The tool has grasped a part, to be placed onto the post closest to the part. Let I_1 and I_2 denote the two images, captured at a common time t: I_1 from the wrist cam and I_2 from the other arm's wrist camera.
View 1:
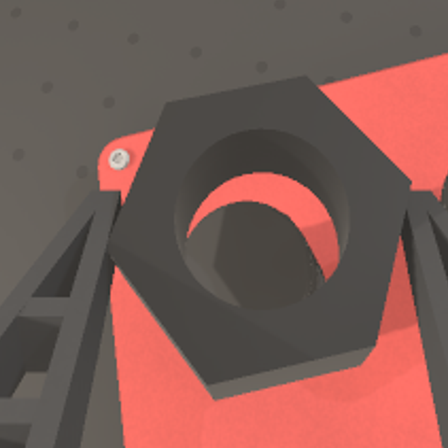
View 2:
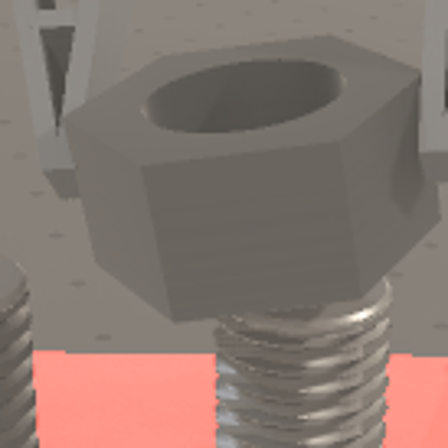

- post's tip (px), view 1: (243, 271)
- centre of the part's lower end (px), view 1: (261, 249)
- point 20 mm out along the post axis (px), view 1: (220, 250)
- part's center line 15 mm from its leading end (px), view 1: (262, 224)
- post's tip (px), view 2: (303, 284)
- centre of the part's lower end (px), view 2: (269, 243)
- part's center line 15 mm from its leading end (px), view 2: (250, 135)
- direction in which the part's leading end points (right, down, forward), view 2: [0.10, 0.87, 0.48]
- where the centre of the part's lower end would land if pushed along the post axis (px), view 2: (268, 288)
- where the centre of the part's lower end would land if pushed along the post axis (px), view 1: (267, 256)
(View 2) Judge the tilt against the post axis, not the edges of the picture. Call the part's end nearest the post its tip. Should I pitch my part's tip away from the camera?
No.
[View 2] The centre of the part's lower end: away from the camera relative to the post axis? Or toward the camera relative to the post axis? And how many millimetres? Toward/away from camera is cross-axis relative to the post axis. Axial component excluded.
toward, 1.4 mm
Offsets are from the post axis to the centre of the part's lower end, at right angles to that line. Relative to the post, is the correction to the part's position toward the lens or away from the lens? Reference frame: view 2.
Away from the lens
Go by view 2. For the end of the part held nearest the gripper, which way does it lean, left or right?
left
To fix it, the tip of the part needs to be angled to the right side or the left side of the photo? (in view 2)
It needs to be angled to the left side.
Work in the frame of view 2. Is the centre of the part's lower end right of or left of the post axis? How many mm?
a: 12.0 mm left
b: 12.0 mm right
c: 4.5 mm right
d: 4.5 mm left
d
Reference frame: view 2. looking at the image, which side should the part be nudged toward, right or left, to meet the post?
right
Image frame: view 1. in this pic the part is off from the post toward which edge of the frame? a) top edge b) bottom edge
a
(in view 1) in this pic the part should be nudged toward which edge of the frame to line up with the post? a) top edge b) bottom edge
b
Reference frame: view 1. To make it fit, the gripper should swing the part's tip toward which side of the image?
Right
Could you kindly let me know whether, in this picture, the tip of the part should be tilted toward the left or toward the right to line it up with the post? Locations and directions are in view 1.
The tip should be tilted toward the right.
